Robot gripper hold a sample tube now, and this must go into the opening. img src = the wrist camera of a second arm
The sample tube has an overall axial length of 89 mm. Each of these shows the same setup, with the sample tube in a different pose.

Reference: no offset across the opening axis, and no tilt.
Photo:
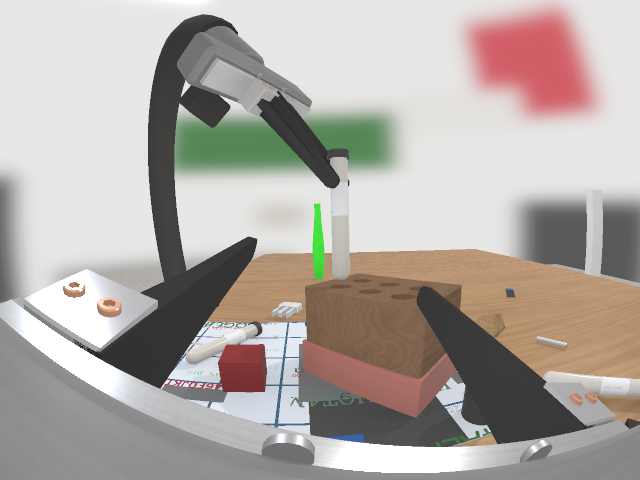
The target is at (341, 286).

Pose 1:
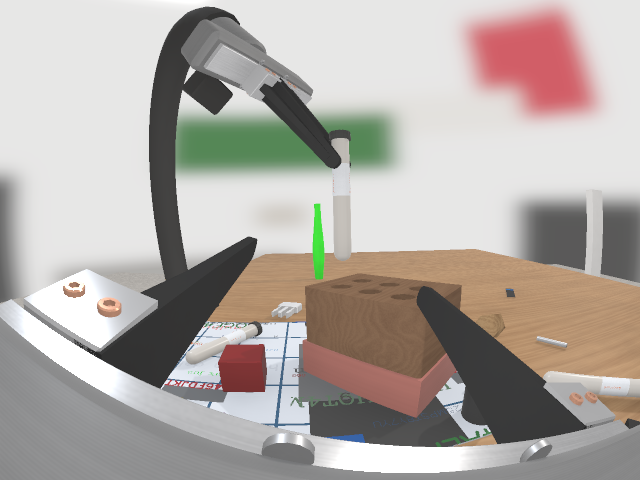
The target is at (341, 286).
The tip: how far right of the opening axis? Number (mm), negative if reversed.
+1.2
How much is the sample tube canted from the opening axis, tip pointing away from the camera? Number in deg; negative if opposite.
0

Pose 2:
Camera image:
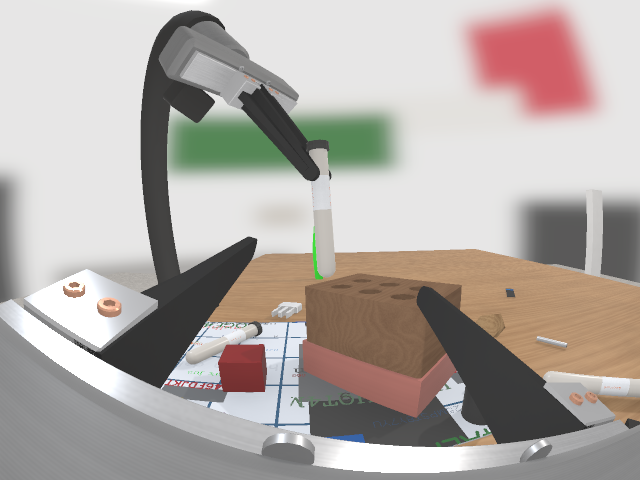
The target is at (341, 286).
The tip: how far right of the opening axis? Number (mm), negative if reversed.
-9.5
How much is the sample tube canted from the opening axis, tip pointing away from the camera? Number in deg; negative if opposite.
0

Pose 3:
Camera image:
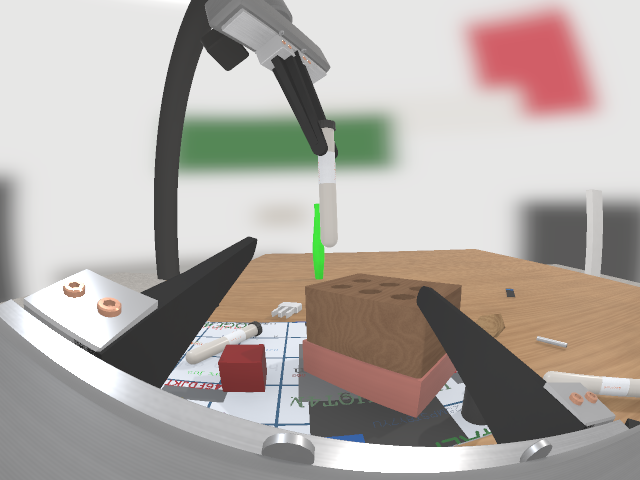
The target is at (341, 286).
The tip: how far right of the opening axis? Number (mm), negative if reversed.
-7.7
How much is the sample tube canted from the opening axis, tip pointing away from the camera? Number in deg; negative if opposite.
0

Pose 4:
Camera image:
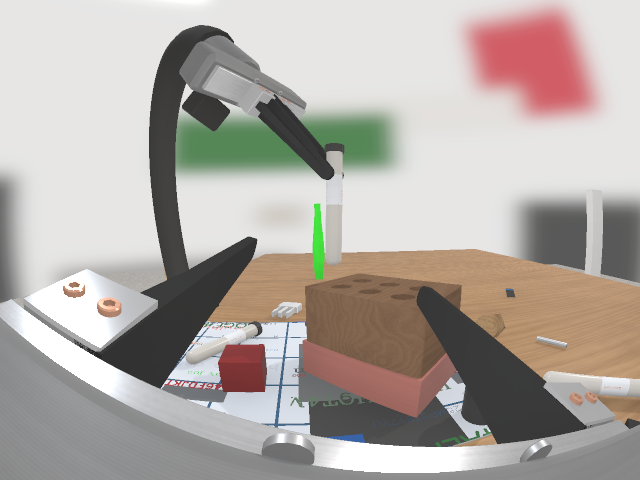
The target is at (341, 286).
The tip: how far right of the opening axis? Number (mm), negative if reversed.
-5.5
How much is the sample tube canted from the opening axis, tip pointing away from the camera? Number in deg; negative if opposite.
-2

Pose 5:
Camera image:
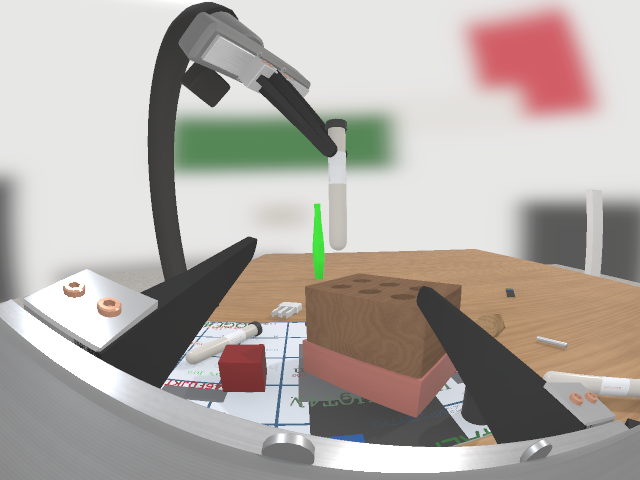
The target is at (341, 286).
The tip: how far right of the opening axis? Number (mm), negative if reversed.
-1.8
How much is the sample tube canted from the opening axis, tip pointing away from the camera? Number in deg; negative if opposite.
-2

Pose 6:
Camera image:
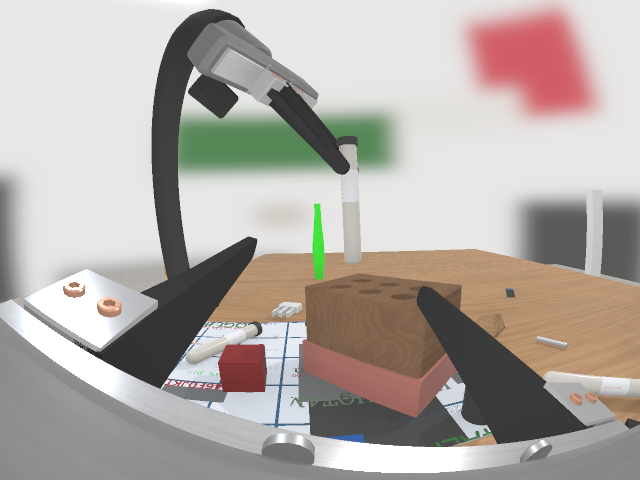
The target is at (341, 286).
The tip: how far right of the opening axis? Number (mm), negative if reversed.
+8.4
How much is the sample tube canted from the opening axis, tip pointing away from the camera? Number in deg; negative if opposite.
+3

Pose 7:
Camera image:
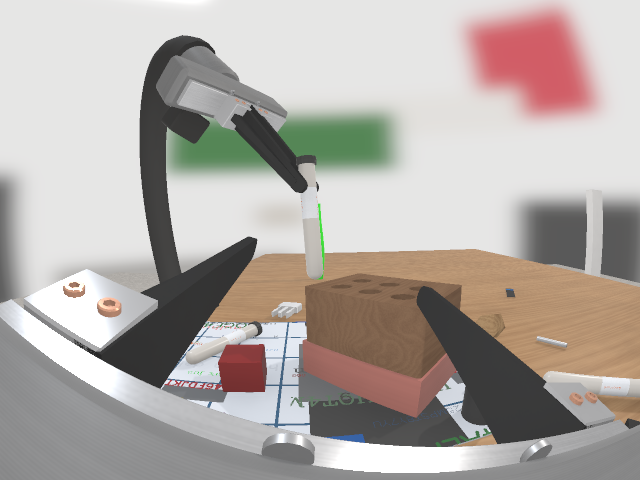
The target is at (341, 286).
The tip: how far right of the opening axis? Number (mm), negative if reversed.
-18.0
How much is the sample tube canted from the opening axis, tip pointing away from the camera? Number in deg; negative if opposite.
-2
